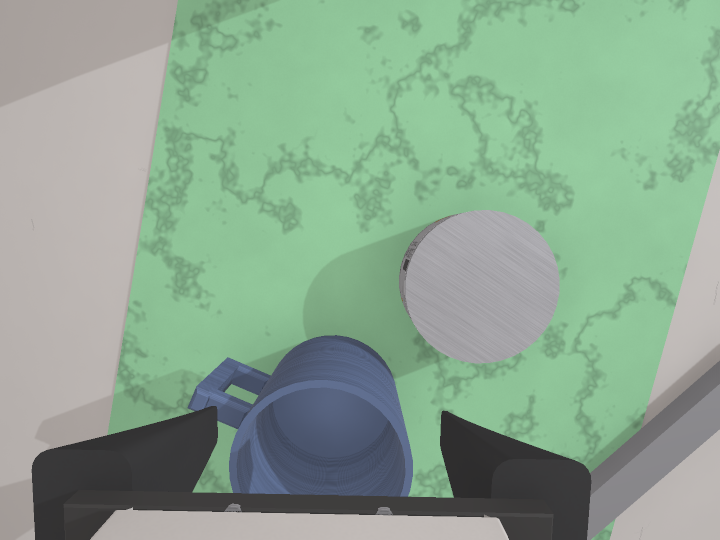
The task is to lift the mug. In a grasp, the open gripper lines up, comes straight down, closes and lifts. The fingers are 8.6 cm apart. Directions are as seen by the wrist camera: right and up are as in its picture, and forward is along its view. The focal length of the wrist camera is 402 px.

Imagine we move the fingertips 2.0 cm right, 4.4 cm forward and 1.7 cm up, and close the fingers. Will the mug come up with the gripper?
No.

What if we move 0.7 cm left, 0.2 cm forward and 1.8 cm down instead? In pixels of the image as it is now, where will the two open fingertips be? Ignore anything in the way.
(199, 467) and (420, 471)

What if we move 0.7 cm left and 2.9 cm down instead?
(200, 500) and (423, 504)

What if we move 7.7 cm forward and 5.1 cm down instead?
(264, 462) and (413, 465)

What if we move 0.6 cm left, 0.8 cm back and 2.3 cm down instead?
(193, 495) and (428, 499)

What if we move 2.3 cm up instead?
(217, 363) and (440, 368)

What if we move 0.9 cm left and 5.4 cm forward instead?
(236, 384) and (402, 387)

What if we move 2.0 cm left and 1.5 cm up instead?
(165, 385) and (388, 389)

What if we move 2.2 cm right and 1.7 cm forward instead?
(283, 408) and (483, 412)
